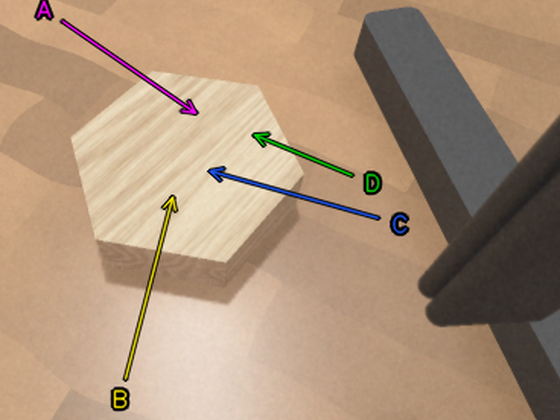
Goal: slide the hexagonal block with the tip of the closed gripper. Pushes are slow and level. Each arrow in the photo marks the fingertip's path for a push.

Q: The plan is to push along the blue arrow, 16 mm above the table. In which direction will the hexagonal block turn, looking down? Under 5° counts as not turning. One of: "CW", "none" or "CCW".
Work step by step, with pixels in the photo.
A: The push goes from [378, 218] to [210, 171].
In the photo, it goes mostly left.
The center of mass is at [185, 171]. Projected to the push's height, it's at [185, 162].
The push's line passes through the center of mass.
Pushing left, through the center of mass, slides it with almost no turn.
Answer: none
